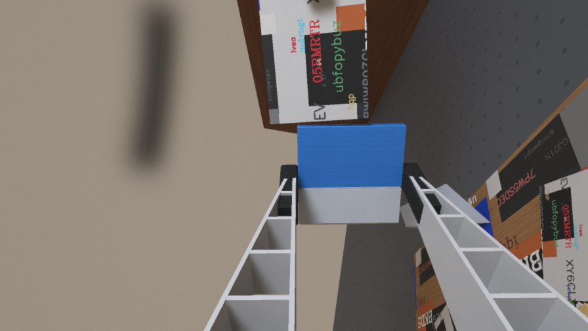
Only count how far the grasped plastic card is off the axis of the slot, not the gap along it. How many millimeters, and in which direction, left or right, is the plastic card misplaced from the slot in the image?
17.8 mm, left
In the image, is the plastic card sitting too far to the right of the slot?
No
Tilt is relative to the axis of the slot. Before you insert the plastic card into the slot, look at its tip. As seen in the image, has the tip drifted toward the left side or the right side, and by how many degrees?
The right side, 4 degrees
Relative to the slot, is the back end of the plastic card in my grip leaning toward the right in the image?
No
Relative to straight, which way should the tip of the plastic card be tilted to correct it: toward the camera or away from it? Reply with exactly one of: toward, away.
away
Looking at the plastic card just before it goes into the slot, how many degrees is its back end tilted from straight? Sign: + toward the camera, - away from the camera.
-2°
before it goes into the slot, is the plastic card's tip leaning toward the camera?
yes
